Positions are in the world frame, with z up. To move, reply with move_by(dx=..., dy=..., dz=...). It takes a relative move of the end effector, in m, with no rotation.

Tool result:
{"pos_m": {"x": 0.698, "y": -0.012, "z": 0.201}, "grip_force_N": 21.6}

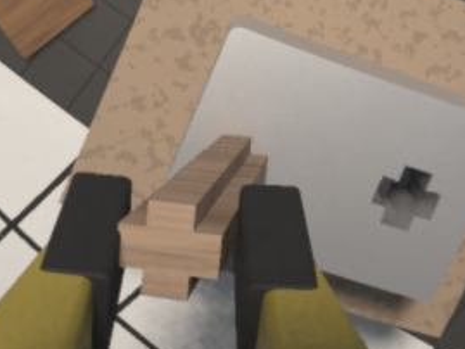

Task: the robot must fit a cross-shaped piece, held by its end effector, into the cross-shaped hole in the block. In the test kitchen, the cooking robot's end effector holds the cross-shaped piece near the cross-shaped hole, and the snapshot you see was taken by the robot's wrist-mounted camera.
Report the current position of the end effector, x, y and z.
{"x": 0.698, "y": -0.012, "z": 0.201}
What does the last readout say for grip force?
21.6 N
